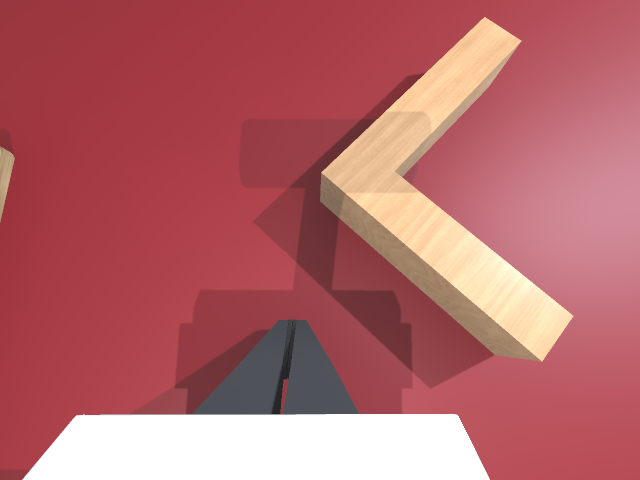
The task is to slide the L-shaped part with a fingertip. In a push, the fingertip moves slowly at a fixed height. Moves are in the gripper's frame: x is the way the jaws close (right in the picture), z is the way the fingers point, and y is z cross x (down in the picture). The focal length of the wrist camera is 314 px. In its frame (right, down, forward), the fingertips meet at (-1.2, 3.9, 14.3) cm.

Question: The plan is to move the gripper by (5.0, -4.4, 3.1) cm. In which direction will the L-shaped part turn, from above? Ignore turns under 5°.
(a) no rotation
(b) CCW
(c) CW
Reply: a

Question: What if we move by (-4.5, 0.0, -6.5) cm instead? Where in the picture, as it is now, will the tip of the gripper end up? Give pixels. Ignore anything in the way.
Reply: (102, 471)

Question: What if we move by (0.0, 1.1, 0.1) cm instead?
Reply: (293, 344)

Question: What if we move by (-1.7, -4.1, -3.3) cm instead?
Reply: (229, 276)
